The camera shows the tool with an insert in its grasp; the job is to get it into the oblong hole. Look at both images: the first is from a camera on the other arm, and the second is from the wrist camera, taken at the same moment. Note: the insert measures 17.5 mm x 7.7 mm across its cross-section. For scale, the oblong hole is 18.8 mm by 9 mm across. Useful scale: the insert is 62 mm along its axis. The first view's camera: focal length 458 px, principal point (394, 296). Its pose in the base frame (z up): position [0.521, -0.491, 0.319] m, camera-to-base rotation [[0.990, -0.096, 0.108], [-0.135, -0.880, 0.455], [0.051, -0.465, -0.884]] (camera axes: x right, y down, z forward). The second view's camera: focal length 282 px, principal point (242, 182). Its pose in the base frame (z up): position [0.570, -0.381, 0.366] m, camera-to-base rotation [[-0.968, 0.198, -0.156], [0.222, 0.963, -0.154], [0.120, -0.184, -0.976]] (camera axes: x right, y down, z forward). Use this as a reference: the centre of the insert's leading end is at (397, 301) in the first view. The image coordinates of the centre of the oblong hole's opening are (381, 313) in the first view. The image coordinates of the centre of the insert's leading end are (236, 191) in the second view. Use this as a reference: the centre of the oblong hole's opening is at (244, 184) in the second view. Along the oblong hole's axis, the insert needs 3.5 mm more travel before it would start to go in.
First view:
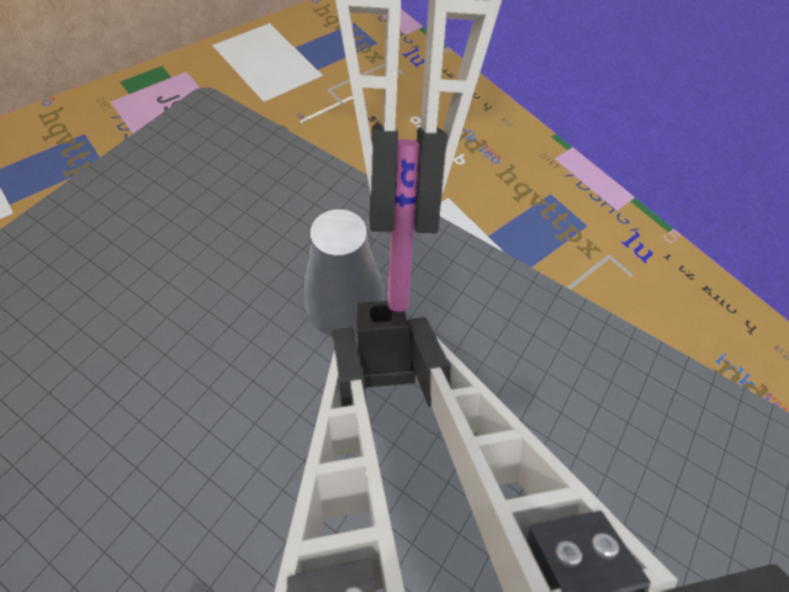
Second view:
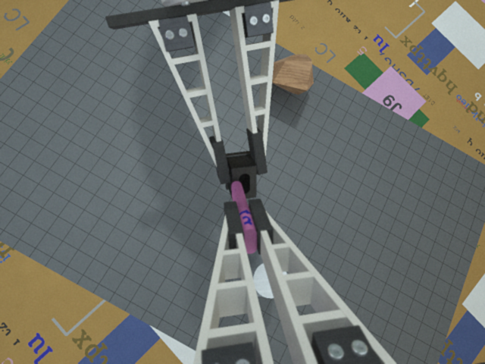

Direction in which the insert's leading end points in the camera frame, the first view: [-0.05, 0.90, 0.43]

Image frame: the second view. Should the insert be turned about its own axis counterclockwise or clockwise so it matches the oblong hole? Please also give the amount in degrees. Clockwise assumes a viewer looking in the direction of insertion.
0.0°

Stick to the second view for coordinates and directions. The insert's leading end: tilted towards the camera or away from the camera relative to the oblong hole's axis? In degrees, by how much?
Away, 7.7°

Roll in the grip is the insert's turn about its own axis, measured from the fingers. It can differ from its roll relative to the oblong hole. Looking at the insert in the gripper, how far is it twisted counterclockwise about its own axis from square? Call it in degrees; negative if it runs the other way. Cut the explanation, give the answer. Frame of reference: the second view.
0.0
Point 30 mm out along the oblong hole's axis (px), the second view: (255, 207)
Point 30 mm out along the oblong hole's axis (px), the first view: (376, 239)

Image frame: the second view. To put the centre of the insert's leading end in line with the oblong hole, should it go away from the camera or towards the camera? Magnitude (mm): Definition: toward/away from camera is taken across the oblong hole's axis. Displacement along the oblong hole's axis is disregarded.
Towards, 0.9 mm

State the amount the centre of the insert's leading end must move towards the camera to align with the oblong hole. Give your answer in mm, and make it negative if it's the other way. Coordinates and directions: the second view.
0.9
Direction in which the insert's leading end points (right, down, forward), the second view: [-0.14, -0.44, 0.89]

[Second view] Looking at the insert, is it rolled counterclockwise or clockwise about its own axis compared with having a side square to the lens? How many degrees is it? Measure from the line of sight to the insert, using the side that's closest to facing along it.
Clockwise, 10.9°
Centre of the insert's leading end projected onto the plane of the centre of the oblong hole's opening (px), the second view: (235, 189)
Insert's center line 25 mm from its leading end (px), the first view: (401, 242)

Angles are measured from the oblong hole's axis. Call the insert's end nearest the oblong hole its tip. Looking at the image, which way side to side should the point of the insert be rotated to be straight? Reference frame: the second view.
Left

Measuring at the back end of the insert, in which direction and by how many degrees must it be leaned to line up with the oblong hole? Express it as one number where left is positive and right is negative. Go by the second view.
-3.1°
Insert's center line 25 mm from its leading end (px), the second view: (241, 208)
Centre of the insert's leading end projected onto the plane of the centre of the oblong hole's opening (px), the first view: (398, 309)
